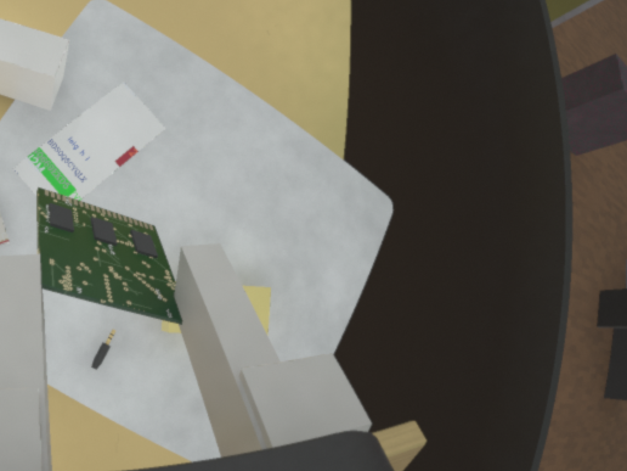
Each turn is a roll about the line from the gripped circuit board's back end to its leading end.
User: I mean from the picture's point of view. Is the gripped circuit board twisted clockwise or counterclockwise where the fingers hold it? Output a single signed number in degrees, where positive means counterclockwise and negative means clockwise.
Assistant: -23.6

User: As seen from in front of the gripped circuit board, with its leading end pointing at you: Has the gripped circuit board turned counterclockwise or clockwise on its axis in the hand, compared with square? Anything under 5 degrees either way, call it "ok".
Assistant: counterclockwise

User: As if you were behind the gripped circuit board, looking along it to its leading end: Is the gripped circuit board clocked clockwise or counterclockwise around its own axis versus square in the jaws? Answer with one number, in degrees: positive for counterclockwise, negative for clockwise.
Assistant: -23.6

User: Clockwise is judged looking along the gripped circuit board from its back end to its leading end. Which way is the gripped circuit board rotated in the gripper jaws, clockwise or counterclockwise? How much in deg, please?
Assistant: clockwise, 23.6 degrees
